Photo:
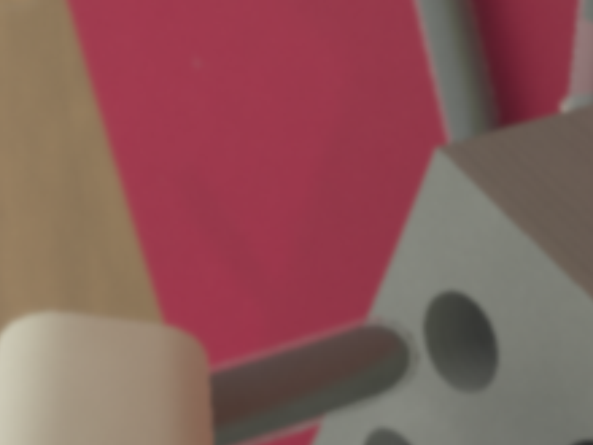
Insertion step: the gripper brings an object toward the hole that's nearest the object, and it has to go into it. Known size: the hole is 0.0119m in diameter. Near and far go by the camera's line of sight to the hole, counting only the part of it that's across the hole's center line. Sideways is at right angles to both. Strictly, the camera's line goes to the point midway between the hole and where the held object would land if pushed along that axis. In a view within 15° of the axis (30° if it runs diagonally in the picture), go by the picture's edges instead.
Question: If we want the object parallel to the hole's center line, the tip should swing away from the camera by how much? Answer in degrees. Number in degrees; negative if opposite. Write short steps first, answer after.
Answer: Tip at (408, 346)
20 mm back along its center line: (242, 403)
If it were straight, that would be at (243, 400)
The difference has a component of 1.8 px farther from the camera
At about 5.14 px/mm, that's 1.8 / 5.14 = 0.4 mm
Its tail end leans asin(0.4 / 20) = 1° that way, so its tip points closer to the camera
Answer: 1

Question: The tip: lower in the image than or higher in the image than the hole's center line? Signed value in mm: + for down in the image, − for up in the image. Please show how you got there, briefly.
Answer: Tip at (408, 346), hole at (459, 342)
Gap along the axis ≈ 7.2 mm
Pushed straight in, it lands at (460, 327)
Its miss has a component of 13.8 px up in the image
Scale that way ≈ 9.06 px/mm
Offset = 13.8 / 9.06 = 1.5 mm
Answer: -1.5
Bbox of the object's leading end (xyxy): [396, 328, 420, 364]
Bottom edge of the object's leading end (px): (414, 363)
